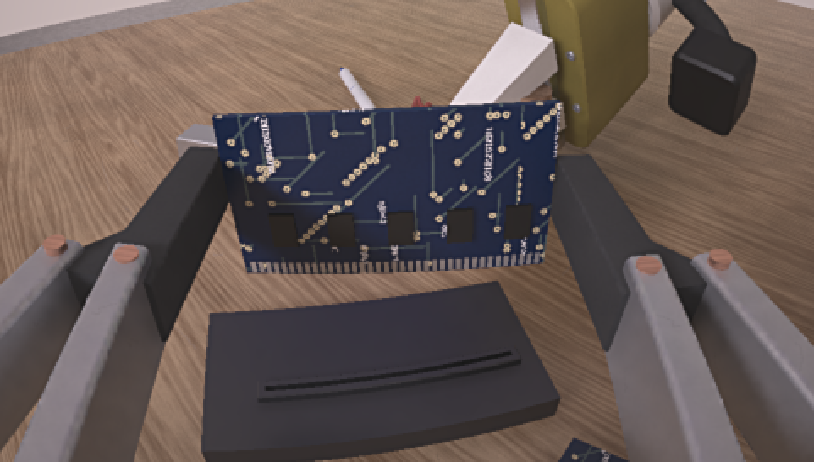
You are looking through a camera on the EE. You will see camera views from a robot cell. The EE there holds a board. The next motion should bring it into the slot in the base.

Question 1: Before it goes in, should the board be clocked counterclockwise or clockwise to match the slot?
counterclockwise
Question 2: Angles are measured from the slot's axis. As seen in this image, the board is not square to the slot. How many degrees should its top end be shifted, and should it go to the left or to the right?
3 degrees, to the right
